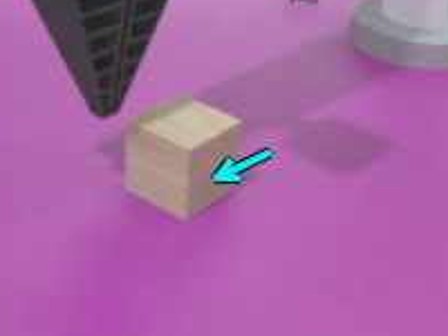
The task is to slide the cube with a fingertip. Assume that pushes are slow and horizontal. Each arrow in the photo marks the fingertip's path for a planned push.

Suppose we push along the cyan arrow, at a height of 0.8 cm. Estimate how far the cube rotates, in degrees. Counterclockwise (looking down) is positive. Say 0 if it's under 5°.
-28
